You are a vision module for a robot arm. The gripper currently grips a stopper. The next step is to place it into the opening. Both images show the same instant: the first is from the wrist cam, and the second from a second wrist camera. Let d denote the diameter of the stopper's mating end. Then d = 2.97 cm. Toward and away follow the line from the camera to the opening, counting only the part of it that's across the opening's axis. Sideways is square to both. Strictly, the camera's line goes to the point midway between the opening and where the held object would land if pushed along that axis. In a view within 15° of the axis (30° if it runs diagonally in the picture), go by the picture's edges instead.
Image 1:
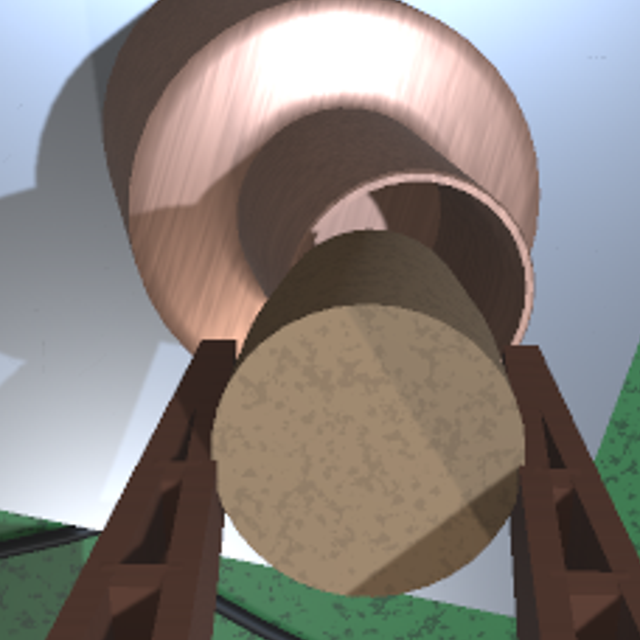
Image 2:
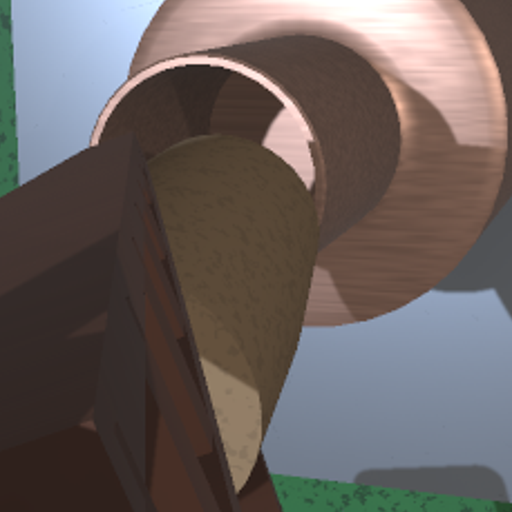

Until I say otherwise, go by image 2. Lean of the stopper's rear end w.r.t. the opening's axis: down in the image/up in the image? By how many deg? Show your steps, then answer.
Tip at (224, 226)
10 mm back along its center line: (203, 257)
If it were straight, that would be at (197, 241)
The difference has a component of 17.1 px down in the image
At about 8.3 px/mm, that's 17.1 / 8.3 = 2.1 mm
Its rear end leans asin(2.1 / 10) = 12° that way, so its tip points up in the image
Final answer: down, 12 degrees
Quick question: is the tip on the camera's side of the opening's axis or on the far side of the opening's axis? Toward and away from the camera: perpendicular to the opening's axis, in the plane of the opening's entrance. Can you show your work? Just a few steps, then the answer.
Image 2: tip at (224, 226), opening at (201, 182)
Image 1: tip at (370, 324), opening at (412, 298)
Let g be the gap along the axis, d the offset away from image 2's camera, and s the offset downward in image 2
s ≈ 6.3 mm
In image 2 it looks -0.4 mm out along the axis: 0.37 g + 0.93 d - 0.05 s = -0.4
In image 1 it looks -0.9 mm out along the axis: 0.36 g - 0.82 d - 0.45 s = -0.9
Solving: g = 2.7 mm, d = -1.2 mm
Final answer: camera's side
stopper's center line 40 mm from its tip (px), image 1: (368, 436)
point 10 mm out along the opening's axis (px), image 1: (431, 320)
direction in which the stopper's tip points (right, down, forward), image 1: [-0.01, -0.36, 0.93]
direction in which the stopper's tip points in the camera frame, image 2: [0.27, -0.44, 0.85]
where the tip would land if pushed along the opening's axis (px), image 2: (231, 222)
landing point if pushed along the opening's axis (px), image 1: (366, 318)
